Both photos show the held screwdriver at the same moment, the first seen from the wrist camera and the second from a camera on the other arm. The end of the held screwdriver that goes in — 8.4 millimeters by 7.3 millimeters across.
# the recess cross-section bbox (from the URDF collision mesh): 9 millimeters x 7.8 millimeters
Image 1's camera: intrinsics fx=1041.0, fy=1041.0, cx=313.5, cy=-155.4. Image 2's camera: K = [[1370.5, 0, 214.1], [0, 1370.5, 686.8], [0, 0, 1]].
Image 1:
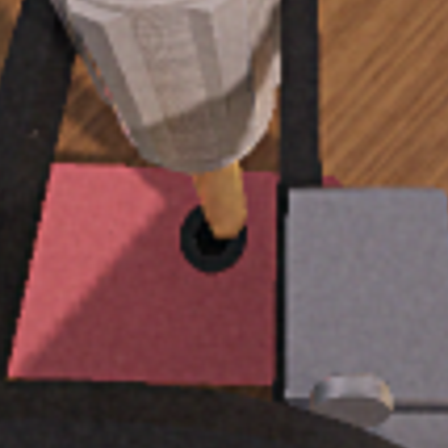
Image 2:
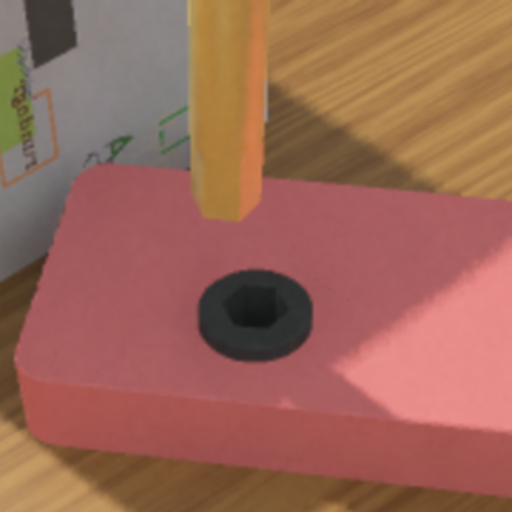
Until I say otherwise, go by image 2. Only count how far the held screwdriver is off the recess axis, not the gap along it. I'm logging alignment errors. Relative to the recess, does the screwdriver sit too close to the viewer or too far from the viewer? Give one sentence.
It sits too close to the viewer.
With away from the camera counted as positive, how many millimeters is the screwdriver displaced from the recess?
-2.0 mm
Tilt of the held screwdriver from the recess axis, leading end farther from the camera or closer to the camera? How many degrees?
Farther, 7°
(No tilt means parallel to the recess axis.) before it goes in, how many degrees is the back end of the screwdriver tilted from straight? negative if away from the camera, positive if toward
+7°
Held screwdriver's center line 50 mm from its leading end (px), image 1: [212, 158]
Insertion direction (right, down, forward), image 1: [-0.06, 0.41, 0.91]
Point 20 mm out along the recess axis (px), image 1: [210, 230]
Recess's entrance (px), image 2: [255, 306]
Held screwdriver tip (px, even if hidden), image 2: [225, 200]
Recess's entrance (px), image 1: [213, 236]
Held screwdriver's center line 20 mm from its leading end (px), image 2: [228, 58]
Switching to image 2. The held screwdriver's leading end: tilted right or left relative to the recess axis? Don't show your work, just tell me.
Left
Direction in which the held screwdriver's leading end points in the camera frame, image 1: [-0.02, 0.51, 0.86]
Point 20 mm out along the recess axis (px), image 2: [256, 177]
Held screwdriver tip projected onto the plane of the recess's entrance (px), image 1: [228, 224]
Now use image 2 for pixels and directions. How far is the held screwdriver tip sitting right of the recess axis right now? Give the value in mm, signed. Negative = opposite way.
-3.7
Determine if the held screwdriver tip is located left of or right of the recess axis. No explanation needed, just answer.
Left
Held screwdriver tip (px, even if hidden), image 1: [227, 218]
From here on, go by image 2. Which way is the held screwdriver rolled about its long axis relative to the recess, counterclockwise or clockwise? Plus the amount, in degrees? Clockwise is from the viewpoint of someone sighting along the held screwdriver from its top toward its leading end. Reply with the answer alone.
Counterclockwise, 2°
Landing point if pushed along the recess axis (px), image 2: [227, 317]
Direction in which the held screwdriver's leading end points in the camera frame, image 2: [-0.01, 0.43, 0.90]
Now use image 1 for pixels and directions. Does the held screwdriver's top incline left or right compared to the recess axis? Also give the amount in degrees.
Left, 2°
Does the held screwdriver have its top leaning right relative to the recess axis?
No
